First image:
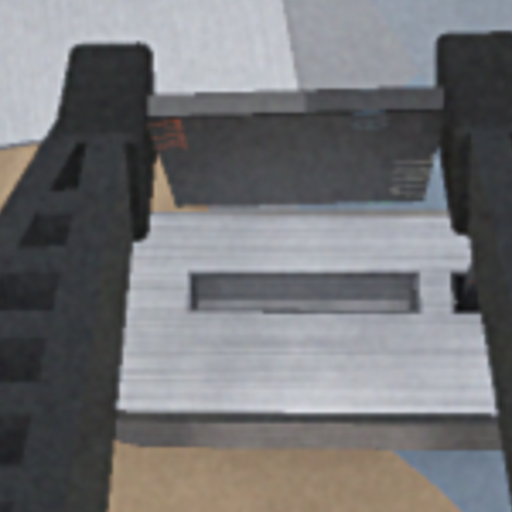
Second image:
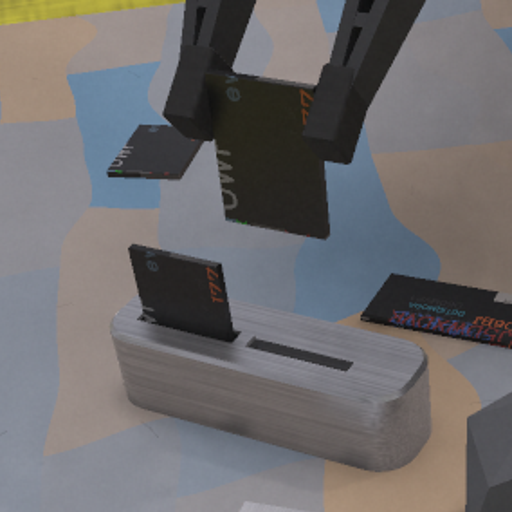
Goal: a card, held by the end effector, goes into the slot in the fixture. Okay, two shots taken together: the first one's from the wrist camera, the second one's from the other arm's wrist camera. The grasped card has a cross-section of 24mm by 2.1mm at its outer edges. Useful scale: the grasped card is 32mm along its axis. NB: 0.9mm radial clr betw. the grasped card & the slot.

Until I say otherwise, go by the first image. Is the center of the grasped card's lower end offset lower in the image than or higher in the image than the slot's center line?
higher

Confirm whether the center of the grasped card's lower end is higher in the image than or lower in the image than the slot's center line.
higher

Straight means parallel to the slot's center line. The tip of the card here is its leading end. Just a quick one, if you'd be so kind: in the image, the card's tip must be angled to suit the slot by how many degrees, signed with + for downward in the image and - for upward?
+3°
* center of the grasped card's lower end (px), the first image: (298, 194)
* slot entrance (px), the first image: (302, 292)
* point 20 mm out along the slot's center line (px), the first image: (301, 248)
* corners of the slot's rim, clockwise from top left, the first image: (191, 275), (415, 275), (416, 309), (191, 308)
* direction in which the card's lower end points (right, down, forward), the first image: [0.09, 0.35, 0.93]
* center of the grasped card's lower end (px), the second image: (277, 228)
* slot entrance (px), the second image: (299, 353)
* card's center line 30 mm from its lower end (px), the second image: (261, 88)
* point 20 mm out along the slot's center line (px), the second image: (289, 278)
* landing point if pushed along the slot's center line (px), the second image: (295, 357)
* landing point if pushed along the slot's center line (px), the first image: (302, 275)

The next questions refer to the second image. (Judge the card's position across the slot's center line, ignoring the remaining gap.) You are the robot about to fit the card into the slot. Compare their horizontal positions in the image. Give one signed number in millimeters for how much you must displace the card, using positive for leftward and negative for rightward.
-1.1 mm

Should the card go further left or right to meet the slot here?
right
